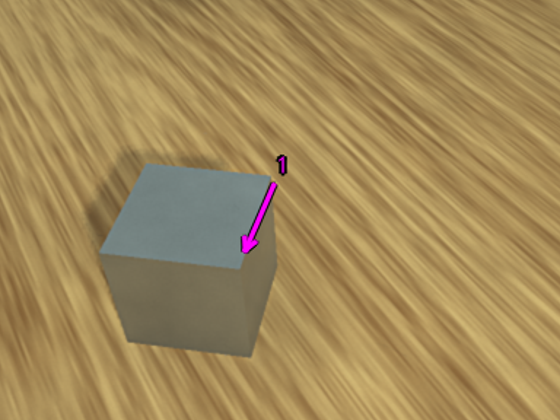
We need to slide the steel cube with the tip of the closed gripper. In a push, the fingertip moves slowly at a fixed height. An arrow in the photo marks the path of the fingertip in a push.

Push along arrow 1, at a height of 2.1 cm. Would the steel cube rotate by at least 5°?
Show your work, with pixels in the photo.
The push goes from (273, 184) to (245, 250).
In the photo, it goes mostly down.
The center of mass is at (198, 259). Projected to the push's height, it's at (199, 268).
The push's line passes right of the center of mass.
Pushing down, right of the center of mass, turns it clockwise.
Answer: Yes
